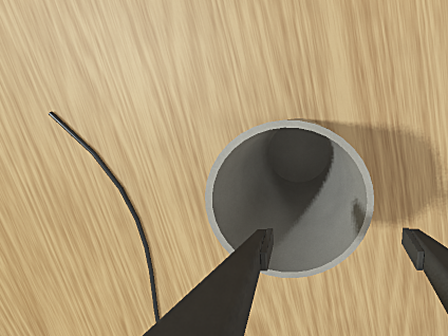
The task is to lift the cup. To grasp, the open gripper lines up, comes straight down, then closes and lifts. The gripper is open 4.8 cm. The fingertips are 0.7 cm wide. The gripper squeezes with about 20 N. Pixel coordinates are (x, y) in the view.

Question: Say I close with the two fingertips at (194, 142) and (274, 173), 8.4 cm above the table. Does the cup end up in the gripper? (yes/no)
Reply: yes
